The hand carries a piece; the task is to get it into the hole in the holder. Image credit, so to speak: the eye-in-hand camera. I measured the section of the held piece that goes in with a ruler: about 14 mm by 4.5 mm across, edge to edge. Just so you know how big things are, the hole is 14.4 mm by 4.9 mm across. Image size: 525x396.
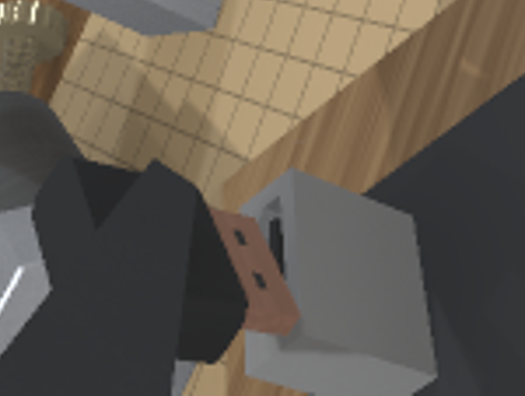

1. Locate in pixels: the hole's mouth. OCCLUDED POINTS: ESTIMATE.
(269, 266)
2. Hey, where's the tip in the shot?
(267, 281)
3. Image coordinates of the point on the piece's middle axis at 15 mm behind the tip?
(161, 261)
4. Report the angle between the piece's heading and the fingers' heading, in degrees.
54.4 degrees
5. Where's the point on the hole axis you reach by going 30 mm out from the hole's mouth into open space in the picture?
(49, 189)
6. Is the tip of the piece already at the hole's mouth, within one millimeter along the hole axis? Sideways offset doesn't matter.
Yes
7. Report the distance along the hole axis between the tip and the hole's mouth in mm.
1 mm
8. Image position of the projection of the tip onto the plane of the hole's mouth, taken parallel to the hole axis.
(272, 283)
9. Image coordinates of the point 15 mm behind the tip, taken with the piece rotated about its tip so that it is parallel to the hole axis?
(161, 245)
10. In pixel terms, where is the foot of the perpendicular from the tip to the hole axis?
(264, 264)
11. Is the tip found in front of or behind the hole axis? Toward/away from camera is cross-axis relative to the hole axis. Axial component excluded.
In front
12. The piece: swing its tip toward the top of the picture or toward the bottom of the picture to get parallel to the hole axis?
Down
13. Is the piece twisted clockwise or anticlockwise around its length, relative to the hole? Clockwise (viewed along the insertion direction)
Anticlockwise
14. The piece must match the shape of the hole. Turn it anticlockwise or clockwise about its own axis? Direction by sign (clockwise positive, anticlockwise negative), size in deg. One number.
21.7
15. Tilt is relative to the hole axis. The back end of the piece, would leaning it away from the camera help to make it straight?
Yes
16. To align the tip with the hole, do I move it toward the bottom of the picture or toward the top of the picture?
Up
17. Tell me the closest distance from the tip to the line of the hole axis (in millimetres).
2 mm
